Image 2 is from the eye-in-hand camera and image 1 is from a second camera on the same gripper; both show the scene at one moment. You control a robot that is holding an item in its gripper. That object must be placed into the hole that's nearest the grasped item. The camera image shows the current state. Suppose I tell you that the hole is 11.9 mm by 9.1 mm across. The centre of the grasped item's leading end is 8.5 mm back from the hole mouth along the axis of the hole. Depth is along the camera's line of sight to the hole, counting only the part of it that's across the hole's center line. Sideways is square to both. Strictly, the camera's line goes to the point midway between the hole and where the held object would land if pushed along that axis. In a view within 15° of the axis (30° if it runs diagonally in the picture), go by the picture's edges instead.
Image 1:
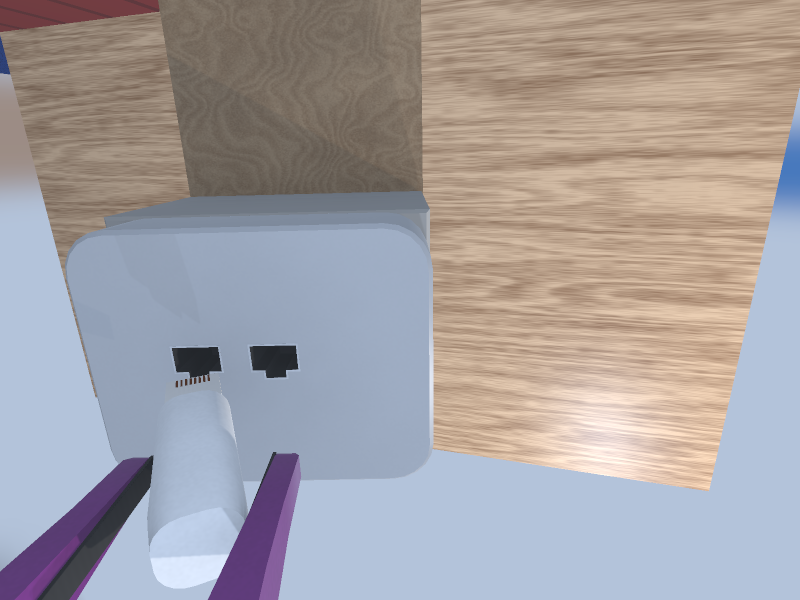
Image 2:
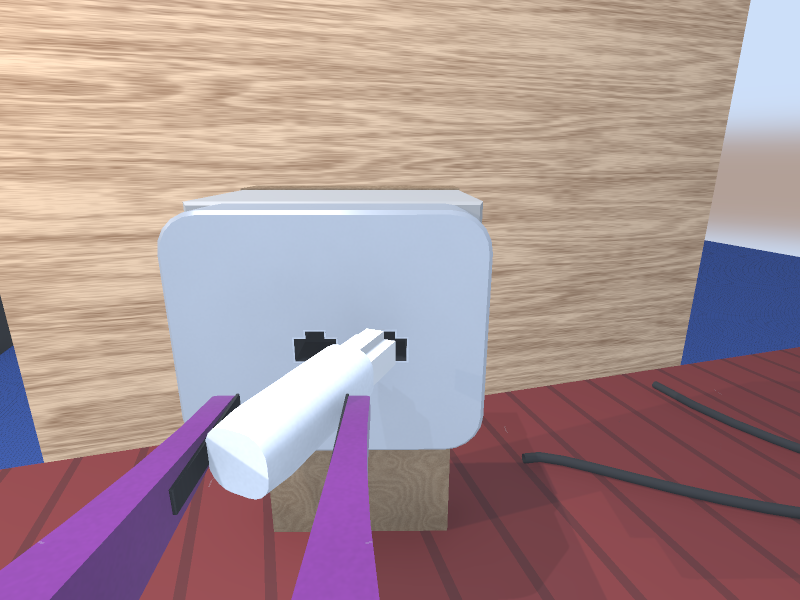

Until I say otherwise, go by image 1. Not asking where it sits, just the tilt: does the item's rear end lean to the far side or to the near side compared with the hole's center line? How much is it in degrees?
17.7 degrees to the near side
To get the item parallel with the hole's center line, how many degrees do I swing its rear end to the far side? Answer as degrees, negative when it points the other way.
17.7
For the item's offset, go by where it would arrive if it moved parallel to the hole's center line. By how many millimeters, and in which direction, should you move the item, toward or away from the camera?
1.0 mm toward the camera
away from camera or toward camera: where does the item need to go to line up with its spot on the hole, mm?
toward camera, 1.0 mm
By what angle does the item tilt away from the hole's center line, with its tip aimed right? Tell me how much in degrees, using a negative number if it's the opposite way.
-16.5
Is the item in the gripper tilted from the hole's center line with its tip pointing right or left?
Left
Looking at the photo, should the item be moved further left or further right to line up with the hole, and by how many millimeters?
Further left, 4.5 mm
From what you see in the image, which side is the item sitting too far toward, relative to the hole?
The right
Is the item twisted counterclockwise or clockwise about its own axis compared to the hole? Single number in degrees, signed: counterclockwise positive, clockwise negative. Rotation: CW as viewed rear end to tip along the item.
0.0
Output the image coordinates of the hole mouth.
(197, 359)
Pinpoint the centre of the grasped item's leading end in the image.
(195, 389)
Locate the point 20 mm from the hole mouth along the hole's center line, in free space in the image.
(158, 399)
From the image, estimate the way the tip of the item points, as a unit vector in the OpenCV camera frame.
[-0.40, -0.27, 0.87]
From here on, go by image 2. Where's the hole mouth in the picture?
(385, 349)
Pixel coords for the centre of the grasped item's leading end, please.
(375, 348)
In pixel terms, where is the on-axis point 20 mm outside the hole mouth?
(384, 382)
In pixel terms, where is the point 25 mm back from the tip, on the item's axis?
(325, 390)
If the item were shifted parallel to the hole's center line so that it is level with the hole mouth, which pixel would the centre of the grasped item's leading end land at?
(377, 337)
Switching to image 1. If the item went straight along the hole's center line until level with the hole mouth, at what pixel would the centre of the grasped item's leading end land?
(208, 373)
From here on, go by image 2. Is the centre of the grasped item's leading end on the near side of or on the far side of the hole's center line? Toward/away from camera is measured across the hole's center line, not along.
Near side
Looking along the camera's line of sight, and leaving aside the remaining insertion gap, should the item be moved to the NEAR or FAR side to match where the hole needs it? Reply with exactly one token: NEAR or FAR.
FAR
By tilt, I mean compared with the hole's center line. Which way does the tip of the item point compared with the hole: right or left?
Right
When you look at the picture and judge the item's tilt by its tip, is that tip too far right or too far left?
The tip is too far right.
